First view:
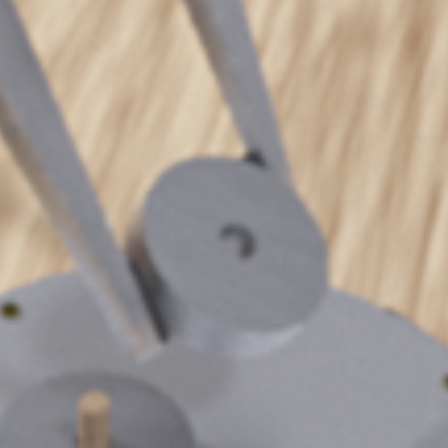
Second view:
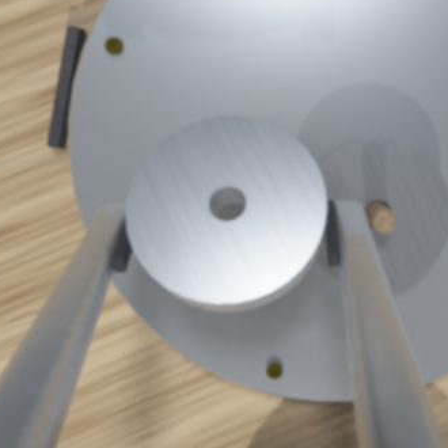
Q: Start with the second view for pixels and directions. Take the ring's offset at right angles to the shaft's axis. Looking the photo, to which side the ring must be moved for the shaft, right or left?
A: Right
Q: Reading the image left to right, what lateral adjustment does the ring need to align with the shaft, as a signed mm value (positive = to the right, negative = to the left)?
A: +36.0 mm
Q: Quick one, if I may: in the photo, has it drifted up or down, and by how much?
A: Up, 2.6 mm
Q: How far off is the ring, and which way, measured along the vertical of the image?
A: 2.6 mm toward the top
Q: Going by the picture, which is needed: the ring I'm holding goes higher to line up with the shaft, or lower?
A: lower
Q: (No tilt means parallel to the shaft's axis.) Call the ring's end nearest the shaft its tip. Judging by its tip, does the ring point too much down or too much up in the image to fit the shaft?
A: down
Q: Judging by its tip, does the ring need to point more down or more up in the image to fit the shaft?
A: up
